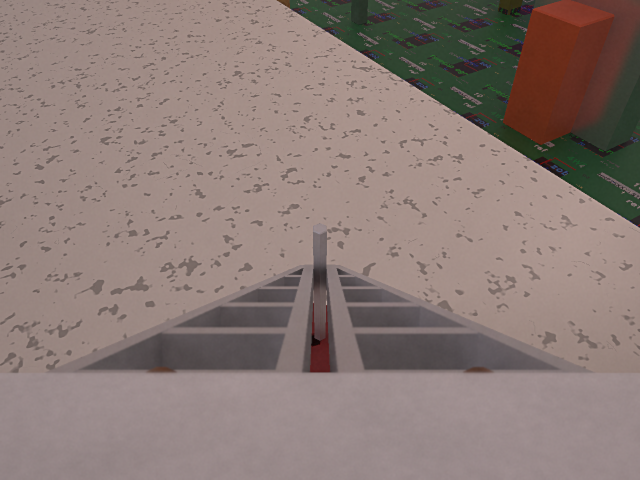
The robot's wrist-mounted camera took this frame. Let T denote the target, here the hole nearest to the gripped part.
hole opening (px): (314, 339)
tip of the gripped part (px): (319, 335)
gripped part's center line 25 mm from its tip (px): (319, 297)
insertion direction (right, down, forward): [0.03, 0.71, 0.70]
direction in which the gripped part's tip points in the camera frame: [0.00, 0.70, 0.71]
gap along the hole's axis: 1.6 mm
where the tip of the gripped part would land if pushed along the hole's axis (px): (320, 338)
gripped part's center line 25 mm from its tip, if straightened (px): (317, 296)
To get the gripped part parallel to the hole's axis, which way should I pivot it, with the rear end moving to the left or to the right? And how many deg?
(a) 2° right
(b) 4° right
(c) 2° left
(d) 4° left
c
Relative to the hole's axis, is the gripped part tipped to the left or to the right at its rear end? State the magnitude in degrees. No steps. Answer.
right, 2°
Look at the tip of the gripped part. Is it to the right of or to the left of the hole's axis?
right
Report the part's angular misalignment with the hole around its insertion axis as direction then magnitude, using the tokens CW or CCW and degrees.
CCW 13
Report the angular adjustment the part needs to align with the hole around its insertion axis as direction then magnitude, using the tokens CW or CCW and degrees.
CW 13
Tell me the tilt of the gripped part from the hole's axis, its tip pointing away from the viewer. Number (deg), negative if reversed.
1
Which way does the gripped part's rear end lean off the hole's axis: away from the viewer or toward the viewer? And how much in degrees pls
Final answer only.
toward, 1°
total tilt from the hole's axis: 2°
